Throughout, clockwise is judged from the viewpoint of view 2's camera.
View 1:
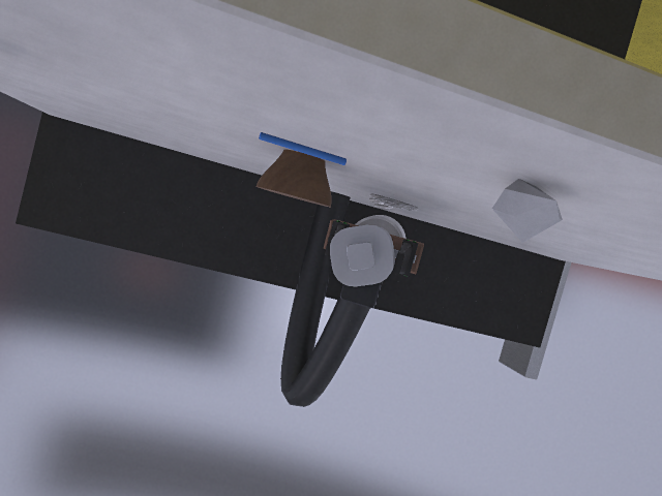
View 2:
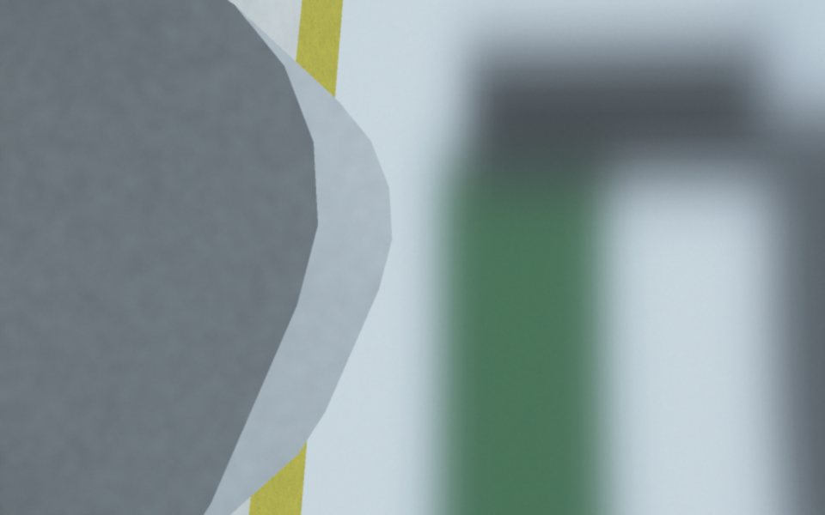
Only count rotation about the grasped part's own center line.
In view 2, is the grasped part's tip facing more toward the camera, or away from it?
Away
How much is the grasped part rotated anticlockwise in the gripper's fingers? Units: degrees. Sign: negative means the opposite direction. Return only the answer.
-24
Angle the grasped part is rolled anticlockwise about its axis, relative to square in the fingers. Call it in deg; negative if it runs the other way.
-24
